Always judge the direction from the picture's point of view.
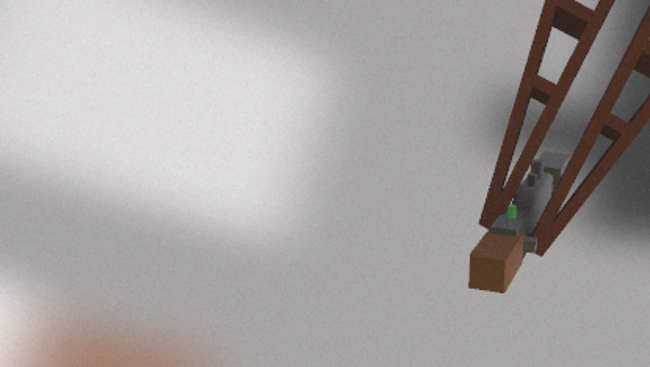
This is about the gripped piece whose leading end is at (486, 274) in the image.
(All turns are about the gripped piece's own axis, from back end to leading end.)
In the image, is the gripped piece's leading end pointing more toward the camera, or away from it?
toward
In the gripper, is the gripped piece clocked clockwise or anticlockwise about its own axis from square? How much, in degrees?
anticlockwise, 22.1°
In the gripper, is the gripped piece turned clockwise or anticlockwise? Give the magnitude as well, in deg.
anticlockwise, 22.1°
